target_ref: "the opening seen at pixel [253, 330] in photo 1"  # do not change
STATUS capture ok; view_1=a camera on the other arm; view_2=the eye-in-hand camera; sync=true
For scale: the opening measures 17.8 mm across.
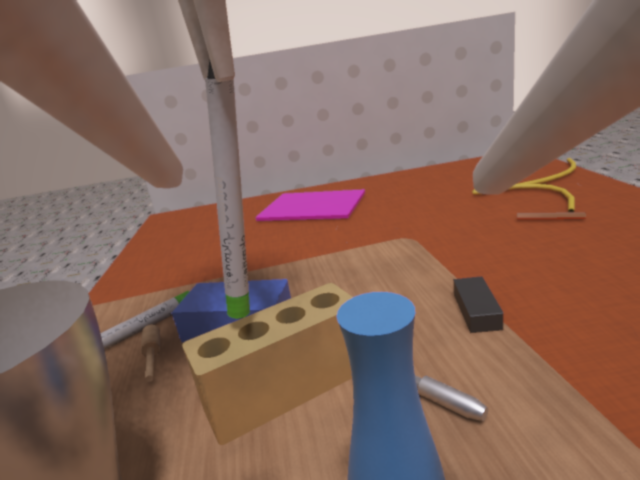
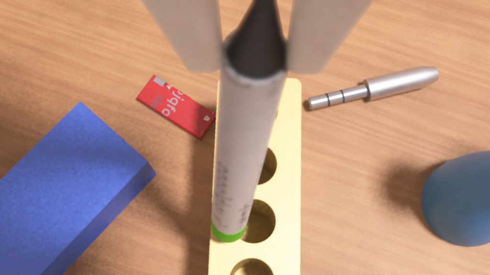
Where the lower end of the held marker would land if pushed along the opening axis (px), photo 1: (241, 325)
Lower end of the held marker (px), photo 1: (238, 313)
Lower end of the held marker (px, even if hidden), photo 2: (228, 226)
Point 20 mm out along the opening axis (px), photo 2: (253, 213)
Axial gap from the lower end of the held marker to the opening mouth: 8 mm
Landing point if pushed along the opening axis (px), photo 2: (229, 229)
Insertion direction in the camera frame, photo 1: [0.15, 0.91, 0.39]
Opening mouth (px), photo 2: (253, 220)
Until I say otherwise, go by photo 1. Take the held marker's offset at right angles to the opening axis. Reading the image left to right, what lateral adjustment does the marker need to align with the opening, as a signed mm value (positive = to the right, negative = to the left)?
+6 mm
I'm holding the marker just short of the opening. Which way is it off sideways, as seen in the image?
Left.
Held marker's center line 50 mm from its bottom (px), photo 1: (232, 231)
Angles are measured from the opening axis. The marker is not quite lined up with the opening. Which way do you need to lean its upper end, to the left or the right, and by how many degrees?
To the left, 8°
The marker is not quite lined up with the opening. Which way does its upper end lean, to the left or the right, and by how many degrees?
To the right, 8°
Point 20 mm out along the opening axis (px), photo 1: (246, 299)
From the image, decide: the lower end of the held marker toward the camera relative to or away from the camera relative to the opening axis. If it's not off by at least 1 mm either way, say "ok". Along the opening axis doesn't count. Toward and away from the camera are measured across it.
Away
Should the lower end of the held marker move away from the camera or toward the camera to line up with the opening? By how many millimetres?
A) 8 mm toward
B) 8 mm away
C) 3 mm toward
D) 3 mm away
A
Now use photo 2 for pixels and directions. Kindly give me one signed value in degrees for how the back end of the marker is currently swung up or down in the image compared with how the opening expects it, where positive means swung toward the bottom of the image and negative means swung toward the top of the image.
-7°
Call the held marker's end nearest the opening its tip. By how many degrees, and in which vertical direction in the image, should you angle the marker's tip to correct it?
7° up
